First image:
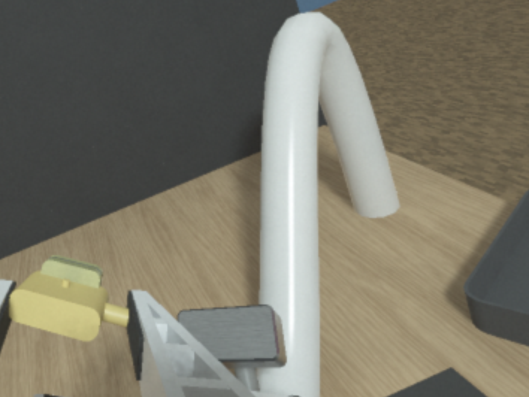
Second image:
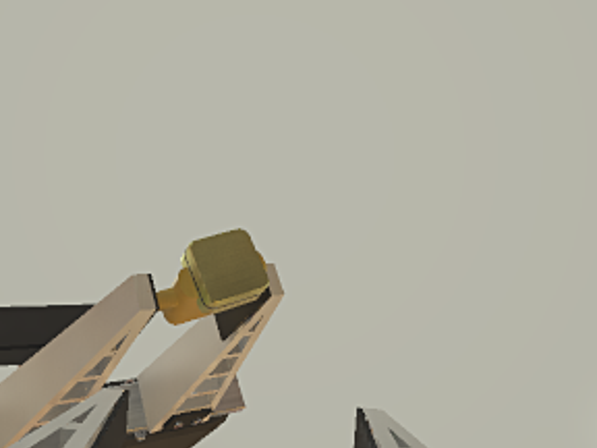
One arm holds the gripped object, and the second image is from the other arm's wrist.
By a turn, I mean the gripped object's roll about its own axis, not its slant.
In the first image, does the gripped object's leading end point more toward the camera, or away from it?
Away

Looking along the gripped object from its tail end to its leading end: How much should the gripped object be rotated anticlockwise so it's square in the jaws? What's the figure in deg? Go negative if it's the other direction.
7.7
